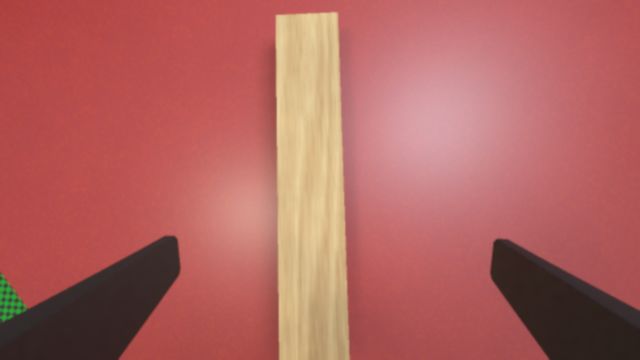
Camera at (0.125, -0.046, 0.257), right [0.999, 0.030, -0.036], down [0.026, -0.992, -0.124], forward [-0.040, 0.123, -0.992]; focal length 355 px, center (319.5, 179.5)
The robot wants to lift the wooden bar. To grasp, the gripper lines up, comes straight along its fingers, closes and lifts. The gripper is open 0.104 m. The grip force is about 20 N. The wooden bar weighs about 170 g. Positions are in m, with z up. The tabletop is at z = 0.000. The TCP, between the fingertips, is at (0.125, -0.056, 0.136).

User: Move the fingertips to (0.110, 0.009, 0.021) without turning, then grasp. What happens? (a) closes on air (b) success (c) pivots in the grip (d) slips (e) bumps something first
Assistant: b
